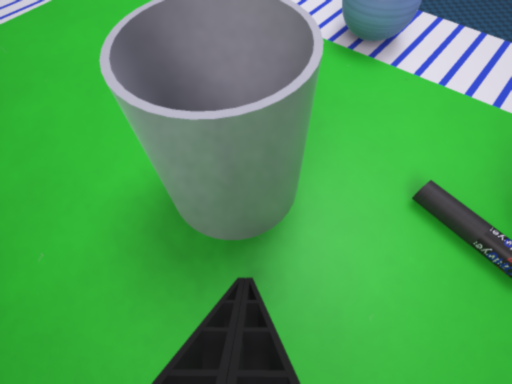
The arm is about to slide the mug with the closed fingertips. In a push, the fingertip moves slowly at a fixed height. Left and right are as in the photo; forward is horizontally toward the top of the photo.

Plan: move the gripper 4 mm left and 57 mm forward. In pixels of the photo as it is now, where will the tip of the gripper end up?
[240, 197]

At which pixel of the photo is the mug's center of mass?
[233, 132]

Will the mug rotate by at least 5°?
No
